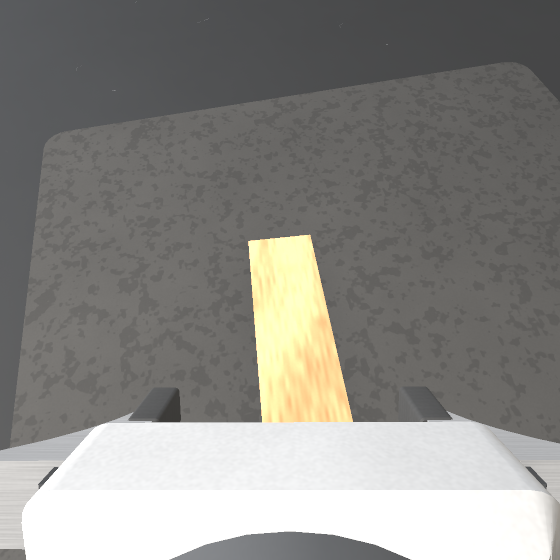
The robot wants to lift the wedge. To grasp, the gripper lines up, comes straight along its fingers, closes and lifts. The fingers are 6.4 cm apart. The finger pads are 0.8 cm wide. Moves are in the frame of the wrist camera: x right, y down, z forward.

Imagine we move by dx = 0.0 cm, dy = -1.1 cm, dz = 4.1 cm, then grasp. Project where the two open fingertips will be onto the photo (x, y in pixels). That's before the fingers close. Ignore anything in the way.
(206, 346) and (368, 345)

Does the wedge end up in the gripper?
Yes
